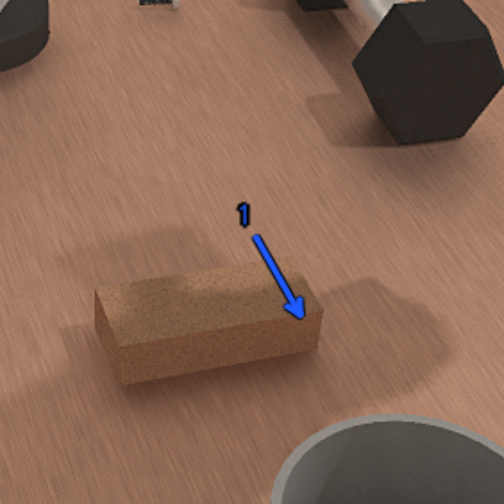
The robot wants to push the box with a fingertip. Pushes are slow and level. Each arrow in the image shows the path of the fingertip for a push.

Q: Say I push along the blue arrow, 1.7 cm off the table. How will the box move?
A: It slides, and turns clockwise by about 45° (seen from above).
